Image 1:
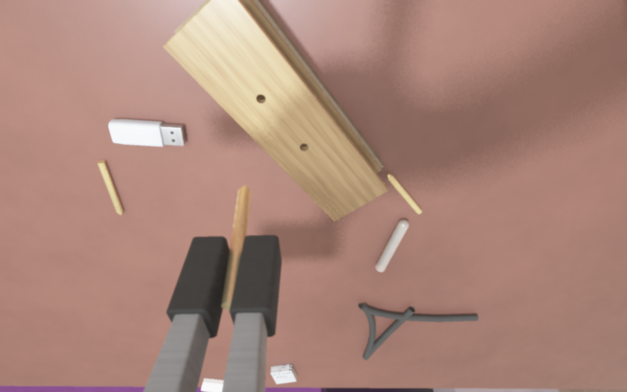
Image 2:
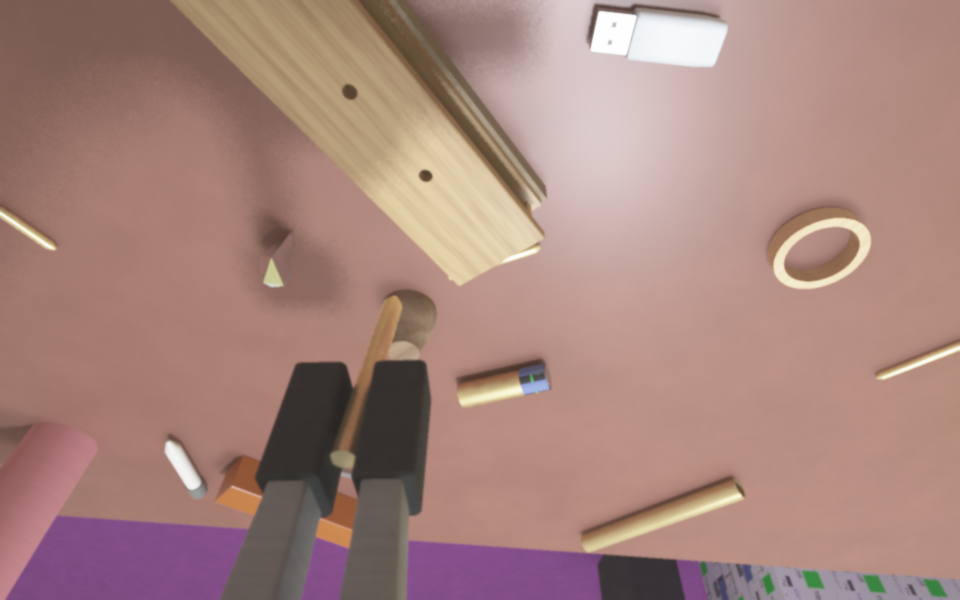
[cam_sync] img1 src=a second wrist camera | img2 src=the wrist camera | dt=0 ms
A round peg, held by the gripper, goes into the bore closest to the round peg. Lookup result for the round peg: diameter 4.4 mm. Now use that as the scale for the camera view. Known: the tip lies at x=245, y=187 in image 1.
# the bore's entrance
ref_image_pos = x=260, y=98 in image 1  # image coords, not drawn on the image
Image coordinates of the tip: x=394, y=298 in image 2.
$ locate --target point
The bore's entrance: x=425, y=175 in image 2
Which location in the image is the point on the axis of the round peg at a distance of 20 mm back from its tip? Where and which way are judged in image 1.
x=239, y=232
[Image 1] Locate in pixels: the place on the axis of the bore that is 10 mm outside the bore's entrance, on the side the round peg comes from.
x=259, y=107
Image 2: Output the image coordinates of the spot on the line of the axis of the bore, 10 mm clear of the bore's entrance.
x=422, y=192
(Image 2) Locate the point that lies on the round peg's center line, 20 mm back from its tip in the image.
x=375, y=358
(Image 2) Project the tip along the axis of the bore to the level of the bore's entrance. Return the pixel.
x=425, y=161
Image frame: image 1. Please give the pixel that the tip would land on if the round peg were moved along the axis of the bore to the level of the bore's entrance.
x=261, y=109
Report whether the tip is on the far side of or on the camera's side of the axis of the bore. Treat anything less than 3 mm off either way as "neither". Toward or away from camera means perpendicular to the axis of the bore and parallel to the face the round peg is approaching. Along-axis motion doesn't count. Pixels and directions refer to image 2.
camera's side
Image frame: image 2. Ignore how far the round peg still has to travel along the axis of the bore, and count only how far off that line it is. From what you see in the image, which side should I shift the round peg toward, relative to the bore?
The right
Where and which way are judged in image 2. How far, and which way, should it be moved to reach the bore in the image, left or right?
1.0 mm right
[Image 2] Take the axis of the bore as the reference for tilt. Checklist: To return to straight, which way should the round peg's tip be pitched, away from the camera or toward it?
The tip should be pitched 6° toward the camera.
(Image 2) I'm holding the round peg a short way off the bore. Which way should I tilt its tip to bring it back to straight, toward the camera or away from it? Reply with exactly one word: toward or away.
toward
